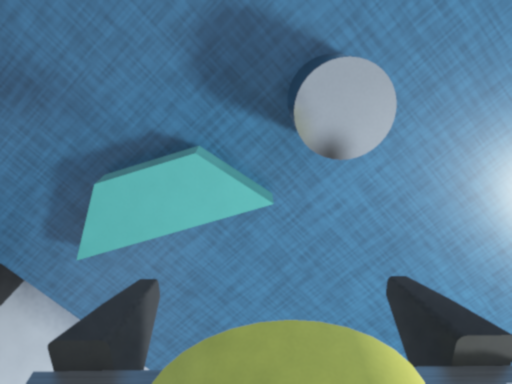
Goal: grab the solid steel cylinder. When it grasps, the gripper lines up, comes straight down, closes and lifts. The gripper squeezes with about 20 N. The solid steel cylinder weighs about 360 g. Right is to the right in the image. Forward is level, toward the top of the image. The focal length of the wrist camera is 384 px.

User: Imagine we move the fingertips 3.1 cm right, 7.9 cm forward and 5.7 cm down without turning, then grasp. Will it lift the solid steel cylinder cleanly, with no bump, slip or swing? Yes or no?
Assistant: No
